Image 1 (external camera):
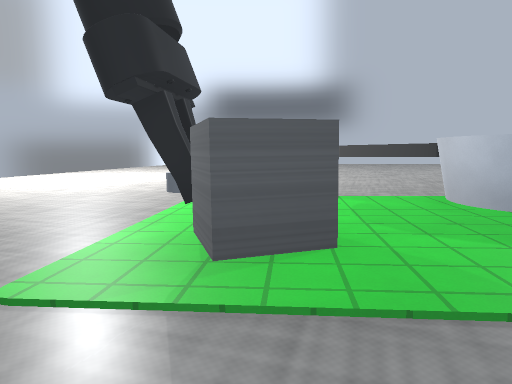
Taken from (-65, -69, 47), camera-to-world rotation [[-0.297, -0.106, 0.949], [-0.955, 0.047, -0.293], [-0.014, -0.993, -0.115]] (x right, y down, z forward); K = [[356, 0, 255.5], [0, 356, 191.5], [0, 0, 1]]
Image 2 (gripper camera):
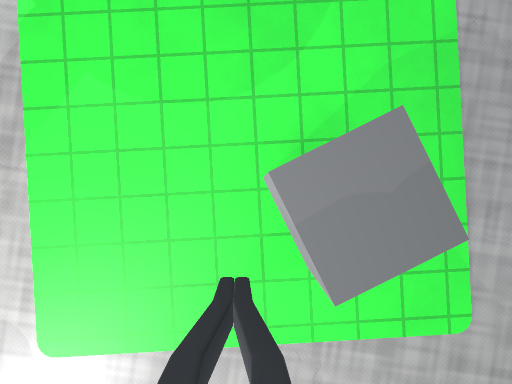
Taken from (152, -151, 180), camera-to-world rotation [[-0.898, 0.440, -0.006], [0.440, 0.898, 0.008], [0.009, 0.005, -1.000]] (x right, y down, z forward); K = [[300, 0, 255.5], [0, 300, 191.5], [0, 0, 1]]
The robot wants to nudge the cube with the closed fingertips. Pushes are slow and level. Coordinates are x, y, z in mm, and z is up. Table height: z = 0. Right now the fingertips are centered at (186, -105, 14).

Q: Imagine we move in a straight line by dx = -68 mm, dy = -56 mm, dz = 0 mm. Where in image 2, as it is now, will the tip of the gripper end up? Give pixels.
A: (299, 146)

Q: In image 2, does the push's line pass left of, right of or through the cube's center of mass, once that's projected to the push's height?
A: Left of it

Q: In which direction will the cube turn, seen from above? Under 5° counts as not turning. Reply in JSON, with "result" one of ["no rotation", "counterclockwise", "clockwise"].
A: {"result": "clockwise"}

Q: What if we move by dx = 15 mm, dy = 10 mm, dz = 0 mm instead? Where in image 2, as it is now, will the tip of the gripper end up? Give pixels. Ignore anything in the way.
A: (218, 319)
